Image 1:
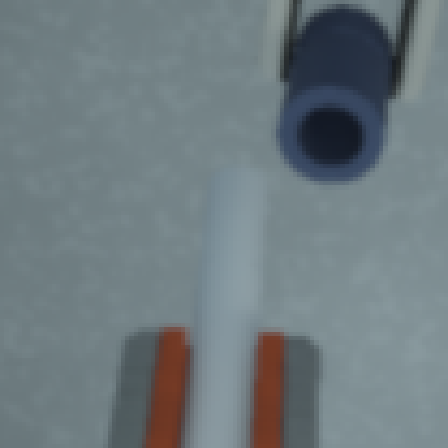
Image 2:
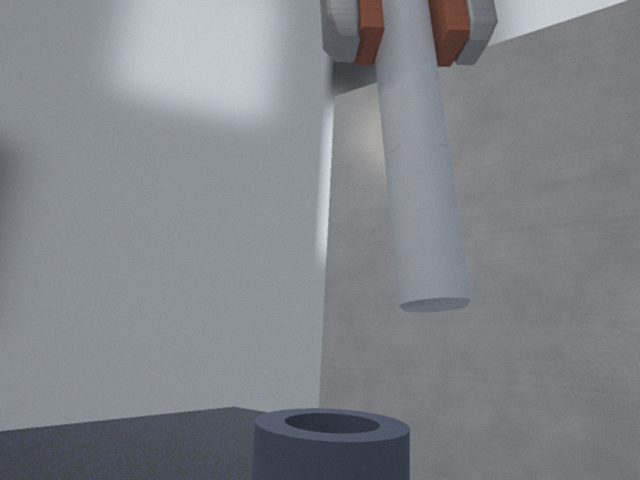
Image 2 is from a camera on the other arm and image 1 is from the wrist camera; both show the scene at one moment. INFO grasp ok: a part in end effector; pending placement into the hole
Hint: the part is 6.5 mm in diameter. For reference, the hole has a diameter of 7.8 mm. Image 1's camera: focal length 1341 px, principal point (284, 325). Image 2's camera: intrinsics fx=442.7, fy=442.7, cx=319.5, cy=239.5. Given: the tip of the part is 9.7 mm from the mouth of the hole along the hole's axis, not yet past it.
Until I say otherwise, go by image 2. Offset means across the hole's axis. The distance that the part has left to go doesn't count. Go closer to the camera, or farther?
Closer.
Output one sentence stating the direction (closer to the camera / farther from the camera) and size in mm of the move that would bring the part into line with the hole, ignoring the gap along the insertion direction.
Move it 4 mm closer to the camera.
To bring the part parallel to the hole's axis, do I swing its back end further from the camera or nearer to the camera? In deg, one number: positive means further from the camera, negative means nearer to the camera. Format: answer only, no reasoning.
-5
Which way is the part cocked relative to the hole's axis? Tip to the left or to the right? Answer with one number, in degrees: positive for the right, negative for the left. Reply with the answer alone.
+6
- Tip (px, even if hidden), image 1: (238, 187)
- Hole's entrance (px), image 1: (330, 136)
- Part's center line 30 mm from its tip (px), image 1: (221, 383)
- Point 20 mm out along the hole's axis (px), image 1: (316, 230)
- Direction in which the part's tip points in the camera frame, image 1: [0.03, -0.68, 0.73]
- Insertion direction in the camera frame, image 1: [0.10, -0.59, 0.80]
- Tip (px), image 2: (434, 308)
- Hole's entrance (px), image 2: (332, 422)
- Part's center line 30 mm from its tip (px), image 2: (402, 38)
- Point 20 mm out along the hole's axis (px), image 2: (340, 186)
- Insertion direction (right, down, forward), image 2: [-0.04, 0.98, -0.19]
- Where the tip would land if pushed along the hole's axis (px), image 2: (435, 420)
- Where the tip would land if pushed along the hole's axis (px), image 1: (248, 145)
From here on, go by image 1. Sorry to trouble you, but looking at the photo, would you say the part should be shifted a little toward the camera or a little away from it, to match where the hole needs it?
toward
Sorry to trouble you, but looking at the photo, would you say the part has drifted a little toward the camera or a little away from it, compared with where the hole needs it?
away
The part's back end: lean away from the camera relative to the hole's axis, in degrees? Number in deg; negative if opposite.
+6
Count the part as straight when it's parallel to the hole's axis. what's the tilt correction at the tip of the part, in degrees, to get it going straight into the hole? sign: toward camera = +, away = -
-6°
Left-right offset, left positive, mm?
9 mm
